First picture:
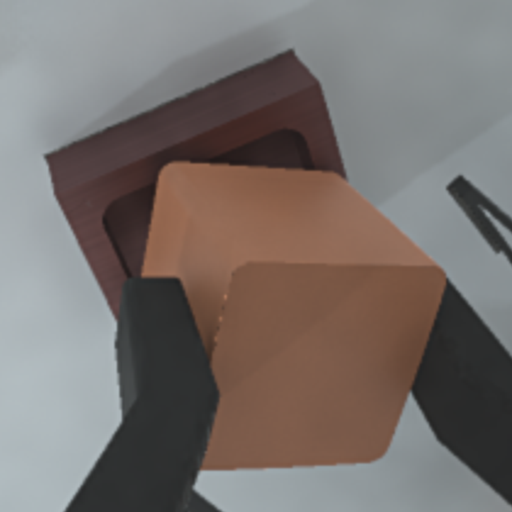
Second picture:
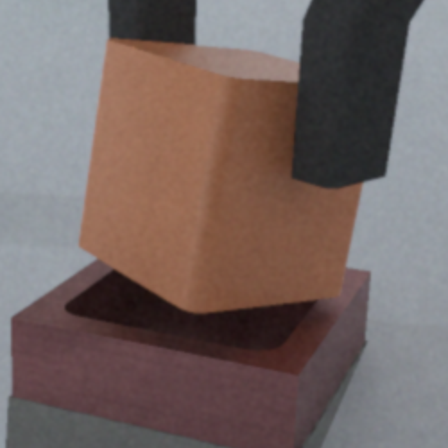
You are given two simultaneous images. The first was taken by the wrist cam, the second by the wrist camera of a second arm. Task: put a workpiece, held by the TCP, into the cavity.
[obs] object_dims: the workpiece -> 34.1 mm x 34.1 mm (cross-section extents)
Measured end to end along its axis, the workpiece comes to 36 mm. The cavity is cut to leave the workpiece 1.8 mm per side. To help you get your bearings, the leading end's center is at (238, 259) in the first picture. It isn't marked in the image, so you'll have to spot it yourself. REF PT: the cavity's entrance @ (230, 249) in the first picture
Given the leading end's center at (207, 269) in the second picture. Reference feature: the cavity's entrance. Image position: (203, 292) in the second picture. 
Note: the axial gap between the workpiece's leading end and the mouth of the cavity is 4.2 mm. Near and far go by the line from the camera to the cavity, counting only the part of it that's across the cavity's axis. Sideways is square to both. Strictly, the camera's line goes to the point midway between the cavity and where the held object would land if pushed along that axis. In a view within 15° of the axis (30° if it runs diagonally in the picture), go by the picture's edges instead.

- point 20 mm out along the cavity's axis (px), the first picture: (261, 317)
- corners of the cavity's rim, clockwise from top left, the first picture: (94, 207), (300, 120), (347, 285), (164, 360)
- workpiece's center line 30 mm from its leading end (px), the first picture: (303, 350)
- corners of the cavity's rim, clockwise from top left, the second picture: (54, 311), (147, 244), (337, 275), (275, 355)
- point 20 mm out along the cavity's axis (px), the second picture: (207, 181)
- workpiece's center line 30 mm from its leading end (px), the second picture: (237, 97)
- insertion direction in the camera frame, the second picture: [-0.03, 0.95, 0.30]
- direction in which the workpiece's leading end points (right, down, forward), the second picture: [-0.15, 0.96, 0.25]
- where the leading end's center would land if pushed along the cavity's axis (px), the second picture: (206, 292)
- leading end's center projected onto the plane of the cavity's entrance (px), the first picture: (231, 245)
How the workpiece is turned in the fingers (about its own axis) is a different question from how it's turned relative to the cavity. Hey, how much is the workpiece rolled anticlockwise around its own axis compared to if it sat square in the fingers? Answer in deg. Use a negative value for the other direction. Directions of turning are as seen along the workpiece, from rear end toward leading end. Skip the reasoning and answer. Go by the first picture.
-4
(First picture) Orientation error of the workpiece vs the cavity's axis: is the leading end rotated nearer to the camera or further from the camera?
further
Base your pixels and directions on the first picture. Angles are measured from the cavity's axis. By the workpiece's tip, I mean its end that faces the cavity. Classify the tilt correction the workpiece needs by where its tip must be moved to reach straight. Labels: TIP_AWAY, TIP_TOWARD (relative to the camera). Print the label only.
TIP_TOWARD
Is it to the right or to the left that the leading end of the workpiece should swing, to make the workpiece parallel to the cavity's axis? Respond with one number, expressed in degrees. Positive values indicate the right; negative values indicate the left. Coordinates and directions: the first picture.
6
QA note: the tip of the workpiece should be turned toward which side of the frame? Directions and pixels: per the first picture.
Right
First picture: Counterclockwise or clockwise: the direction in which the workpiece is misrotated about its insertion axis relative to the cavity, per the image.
clockwise
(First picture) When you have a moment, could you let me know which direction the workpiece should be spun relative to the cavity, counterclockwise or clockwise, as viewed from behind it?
Counterclockwise
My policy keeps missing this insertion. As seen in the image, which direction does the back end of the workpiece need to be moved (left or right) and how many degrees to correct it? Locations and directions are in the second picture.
Left, 7 degrees
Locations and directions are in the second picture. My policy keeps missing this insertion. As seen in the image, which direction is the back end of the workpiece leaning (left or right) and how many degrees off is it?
Right, 7 degrees
